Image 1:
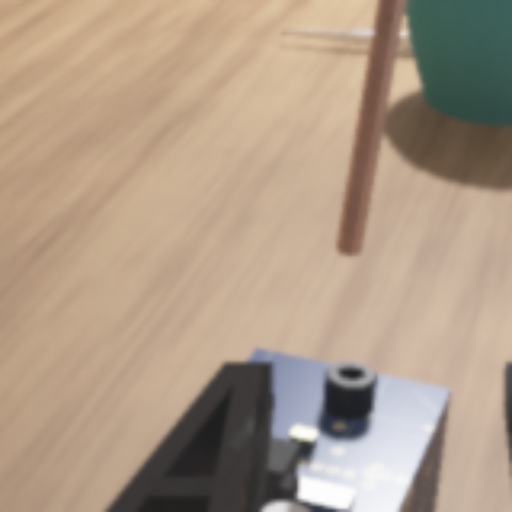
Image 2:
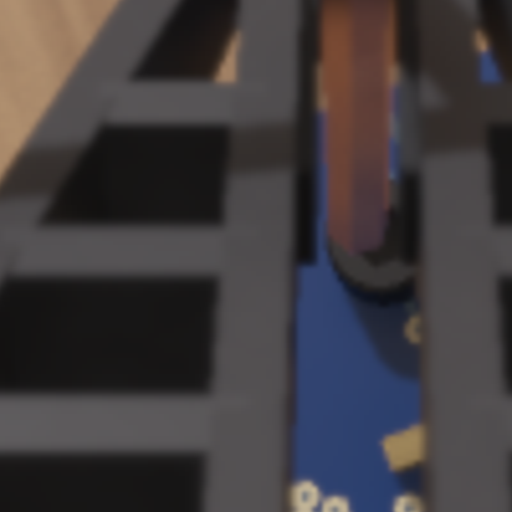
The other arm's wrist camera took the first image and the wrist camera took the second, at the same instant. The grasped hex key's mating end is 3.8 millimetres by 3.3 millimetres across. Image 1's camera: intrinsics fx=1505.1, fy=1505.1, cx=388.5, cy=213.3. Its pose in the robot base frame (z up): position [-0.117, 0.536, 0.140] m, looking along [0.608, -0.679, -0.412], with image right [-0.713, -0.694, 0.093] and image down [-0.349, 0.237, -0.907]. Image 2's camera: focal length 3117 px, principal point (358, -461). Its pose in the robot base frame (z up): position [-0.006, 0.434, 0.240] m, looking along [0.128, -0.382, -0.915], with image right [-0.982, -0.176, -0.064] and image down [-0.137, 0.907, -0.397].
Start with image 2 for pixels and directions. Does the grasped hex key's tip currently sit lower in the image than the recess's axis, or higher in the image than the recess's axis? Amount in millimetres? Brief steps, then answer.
Leading end at (358, 226), recess at (380, 234)
Gap along the axis ≈ 21.1 mm
Pushed straight in, it lands at (378, 287)
Its miss has a component of 53.1 px down in the image
Scale that way ≈ 14.91 px/mm
Offset = 53.1 / 14.91 = 3.6 mm
Answer: lower, 3.6 mm
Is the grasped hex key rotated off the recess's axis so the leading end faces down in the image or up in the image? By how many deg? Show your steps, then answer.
Leading end at (358, 226)
30 mm back along its center line: (358, 93)
If it were straight, that would be at (321, 114)
The difference has a component of 21.1 px up in the image
At about 18.84 px/mm, that's 21.1 / 18.84 = 1.1 mm
Its top leans asin(1.1 / 30) = 2° that way, so its leading end points down in the image
Answer: down, 2 deg
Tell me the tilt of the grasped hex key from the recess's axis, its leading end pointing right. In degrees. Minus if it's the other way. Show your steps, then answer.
Leading end at (358, 226)
30 mm back along its center line: (358, 93)
If it were straight, that would be at (321, 114)
The difference has a component of 36.3 px right
At about 19.0 px/mm, that's 36.3 / 19.0 = 1.9 mm
Its top leans asin(1.9 / 30) = 4° that way, so its leading end points left
Answer: -4
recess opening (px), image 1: (351, 373)
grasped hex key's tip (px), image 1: (348, 251)
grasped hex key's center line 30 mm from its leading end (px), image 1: (383, 47)
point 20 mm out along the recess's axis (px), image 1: (363, 250)
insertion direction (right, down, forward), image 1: [-0.09, 0.91, 0.41]
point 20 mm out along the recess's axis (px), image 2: (362, 172)
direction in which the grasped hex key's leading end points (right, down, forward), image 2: [0.00, 0.43, 0.90]
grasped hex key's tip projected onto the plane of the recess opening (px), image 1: (336, 382)
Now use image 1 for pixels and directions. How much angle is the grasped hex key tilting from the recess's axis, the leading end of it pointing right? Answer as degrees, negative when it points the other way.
-4
